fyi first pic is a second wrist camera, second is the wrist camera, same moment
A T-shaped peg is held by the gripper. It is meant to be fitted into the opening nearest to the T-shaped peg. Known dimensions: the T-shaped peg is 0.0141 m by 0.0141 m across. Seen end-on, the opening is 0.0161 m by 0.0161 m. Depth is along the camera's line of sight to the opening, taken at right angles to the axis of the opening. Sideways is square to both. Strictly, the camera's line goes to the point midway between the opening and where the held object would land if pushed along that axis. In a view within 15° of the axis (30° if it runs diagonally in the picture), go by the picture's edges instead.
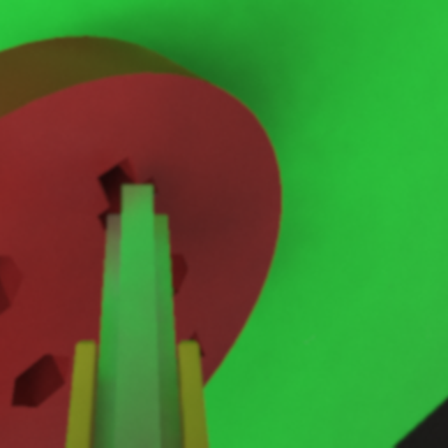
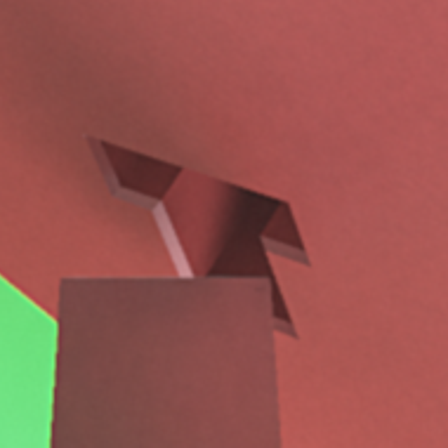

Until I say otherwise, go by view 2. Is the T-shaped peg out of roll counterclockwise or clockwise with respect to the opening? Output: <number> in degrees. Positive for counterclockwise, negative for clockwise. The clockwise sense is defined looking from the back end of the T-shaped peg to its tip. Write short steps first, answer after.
Across its tip, its midline runs from (71, 340) to (258, 340)
Matched to the opening, that would run from (75, 356) to (255, 324)
So it's rolled about 15° clockwise
=> -15
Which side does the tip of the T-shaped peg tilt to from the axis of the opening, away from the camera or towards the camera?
away
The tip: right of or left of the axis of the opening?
right
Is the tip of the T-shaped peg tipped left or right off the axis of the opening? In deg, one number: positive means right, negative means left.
-26
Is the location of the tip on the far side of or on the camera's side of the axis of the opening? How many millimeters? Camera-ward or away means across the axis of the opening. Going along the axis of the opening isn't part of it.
far side, 1.1 mm
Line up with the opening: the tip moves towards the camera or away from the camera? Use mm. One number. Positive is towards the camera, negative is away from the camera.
1.1
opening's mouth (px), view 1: (123, 190)
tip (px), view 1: (137, 203)
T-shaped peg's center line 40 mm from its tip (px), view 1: (137, 406)
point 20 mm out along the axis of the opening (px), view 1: (169, 241)
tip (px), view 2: (165, 340)
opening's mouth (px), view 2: (213, 245)
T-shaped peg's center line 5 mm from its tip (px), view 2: (165, 402)
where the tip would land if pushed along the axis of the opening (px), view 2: (218, 257)
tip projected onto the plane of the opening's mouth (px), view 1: (122, 187)
